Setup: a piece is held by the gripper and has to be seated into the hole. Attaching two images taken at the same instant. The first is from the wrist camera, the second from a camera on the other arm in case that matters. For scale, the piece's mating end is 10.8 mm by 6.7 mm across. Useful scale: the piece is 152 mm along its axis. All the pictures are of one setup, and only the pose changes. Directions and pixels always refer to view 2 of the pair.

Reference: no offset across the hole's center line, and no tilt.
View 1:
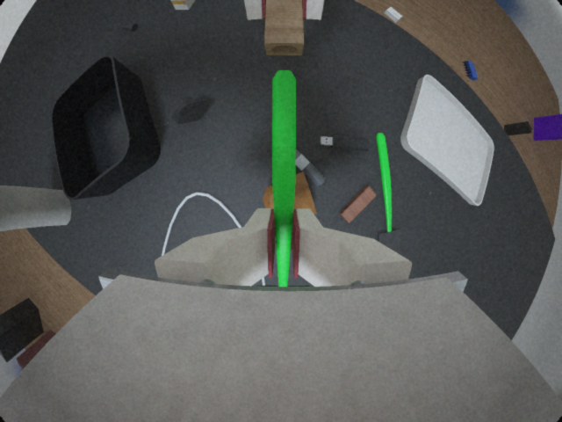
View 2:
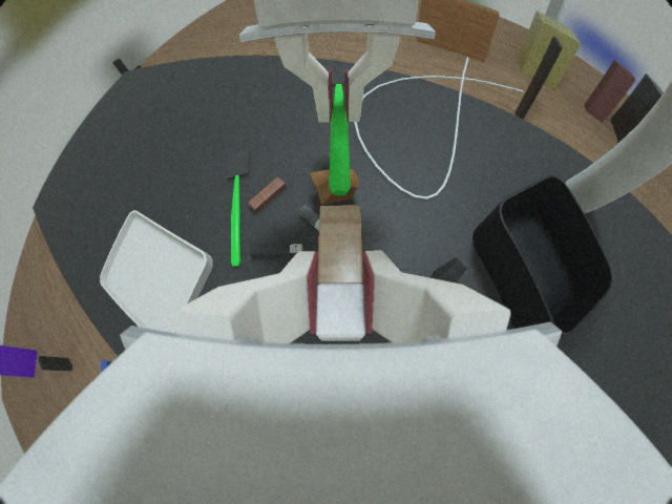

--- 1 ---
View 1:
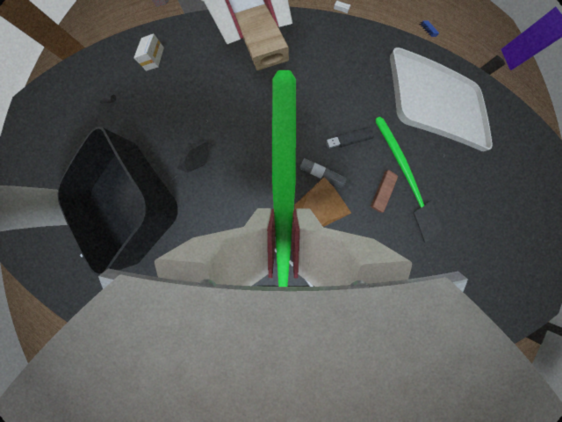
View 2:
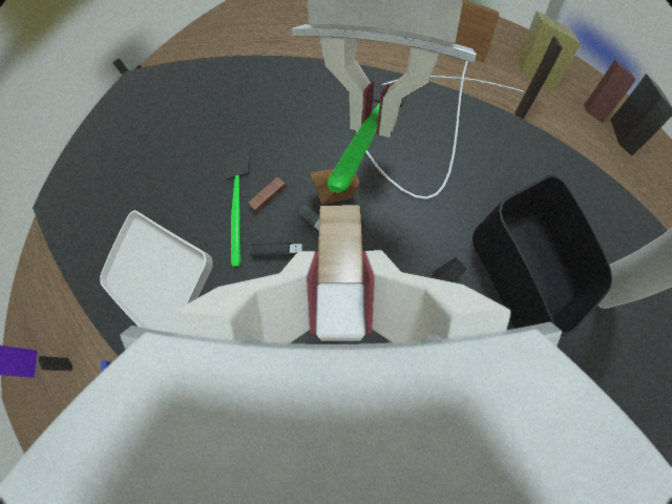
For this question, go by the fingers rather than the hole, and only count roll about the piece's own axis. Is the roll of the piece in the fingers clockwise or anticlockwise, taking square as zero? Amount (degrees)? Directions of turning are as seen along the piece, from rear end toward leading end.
0 deg
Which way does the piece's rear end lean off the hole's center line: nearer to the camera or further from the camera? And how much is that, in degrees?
Further, 8 deg
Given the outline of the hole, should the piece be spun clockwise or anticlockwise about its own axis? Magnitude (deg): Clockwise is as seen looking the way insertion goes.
0 deg
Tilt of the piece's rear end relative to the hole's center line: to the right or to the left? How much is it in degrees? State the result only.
Right, 20 deg
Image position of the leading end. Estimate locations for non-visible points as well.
(334,189)
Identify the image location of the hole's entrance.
(340,214)
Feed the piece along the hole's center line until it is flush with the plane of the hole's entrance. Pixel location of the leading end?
(334,209)

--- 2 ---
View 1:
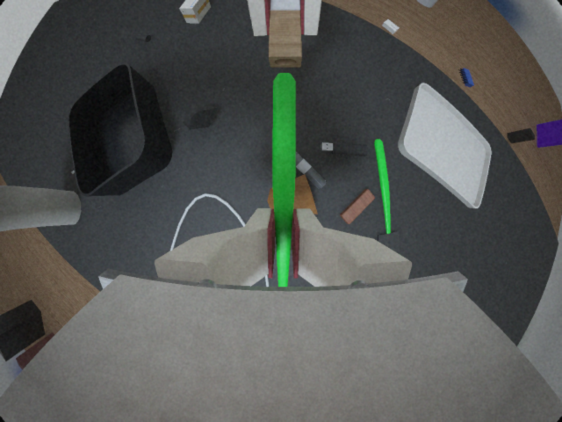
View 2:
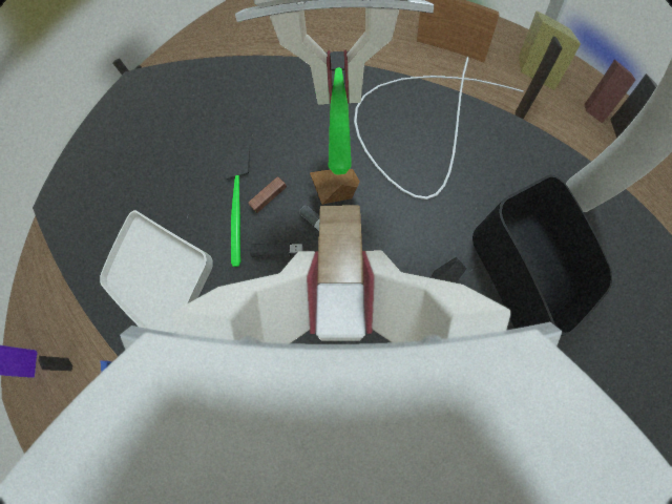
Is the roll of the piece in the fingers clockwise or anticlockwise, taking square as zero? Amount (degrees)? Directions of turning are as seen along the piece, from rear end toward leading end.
0 deg
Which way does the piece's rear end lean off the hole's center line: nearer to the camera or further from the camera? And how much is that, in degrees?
0 deg
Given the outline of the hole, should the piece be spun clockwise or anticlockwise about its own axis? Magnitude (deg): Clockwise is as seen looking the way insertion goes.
Anticlockwise, 2 deg
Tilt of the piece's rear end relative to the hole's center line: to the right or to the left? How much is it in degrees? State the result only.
0 deg
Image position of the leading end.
(339,171)
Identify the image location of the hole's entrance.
(340,214)
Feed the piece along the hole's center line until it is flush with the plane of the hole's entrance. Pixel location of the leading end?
(340,196)

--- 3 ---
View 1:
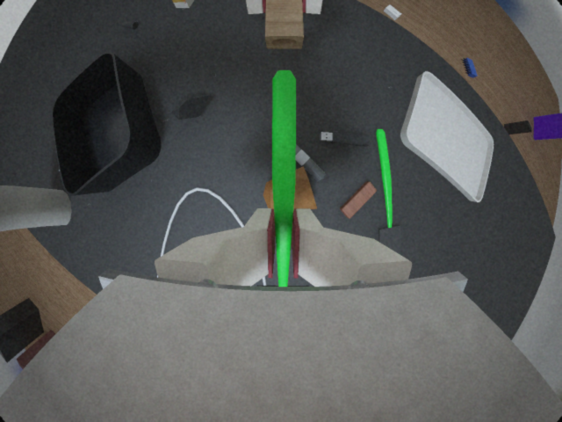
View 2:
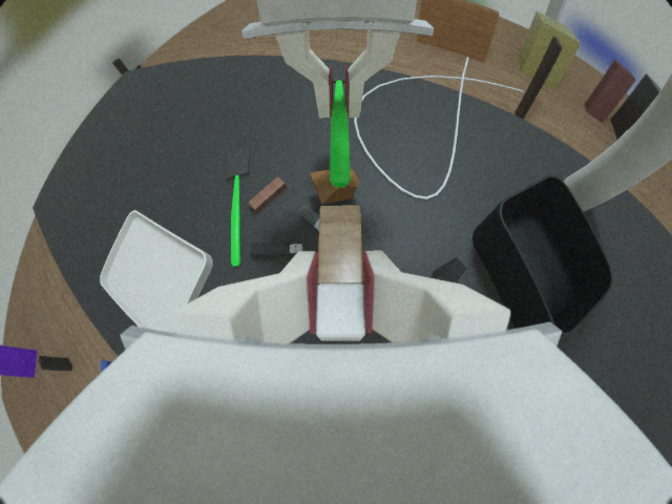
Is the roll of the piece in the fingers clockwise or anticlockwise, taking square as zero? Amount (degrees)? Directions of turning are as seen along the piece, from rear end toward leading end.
0 deg
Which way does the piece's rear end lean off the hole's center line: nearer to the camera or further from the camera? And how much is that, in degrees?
0 deg
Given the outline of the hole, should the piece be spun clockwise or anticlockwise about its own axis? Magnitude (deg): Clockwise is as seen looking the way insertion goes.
0 deg
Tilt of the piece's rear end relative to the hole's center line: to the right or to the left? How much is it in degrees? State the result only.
0 deg
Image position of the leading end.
(340,185)
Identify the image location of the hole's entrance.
(340,214)
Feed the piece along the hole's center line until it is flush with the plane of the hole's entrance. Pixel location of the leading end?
(340,213)

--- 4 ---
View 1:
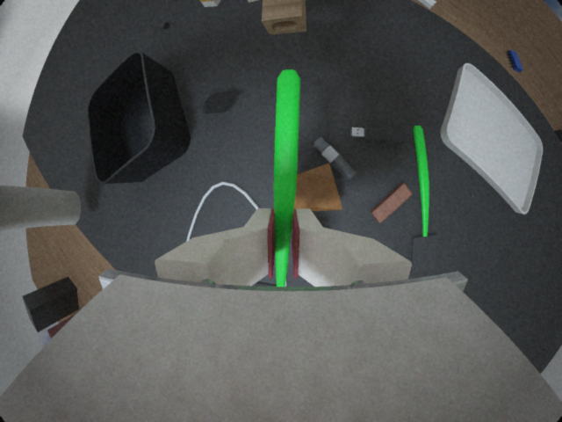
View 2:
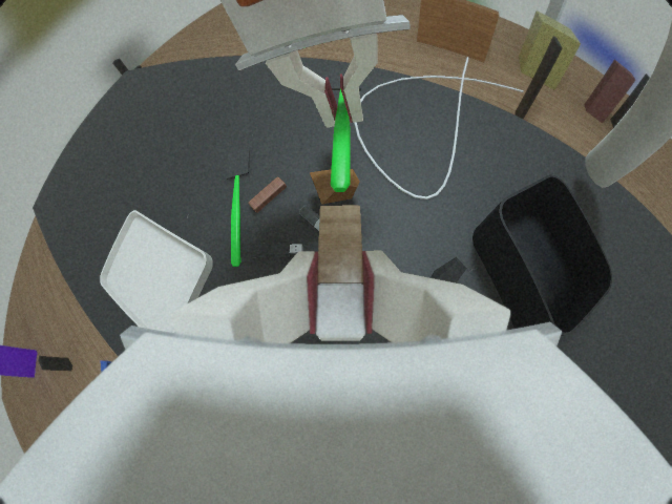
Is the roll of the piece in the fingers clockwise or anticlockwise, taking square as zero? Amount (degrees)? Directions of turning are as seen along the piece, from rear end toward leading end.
Anticlockwise, 13 deg
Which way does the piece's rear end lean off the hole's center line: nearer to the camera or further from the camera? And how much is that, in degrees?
0 deg
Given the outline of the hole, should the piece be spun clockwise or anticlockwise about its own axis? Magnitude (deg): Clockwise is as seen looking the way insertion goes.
Anticlockwise, 1 deg
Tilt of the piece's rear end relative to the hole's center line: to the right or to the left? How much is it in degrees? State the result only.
Right, 2 deg
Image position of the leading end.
(339,189)
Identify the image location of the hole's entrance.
(340,214)
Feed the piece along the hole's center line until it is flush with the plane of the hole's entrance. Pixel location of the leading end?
(340,223)
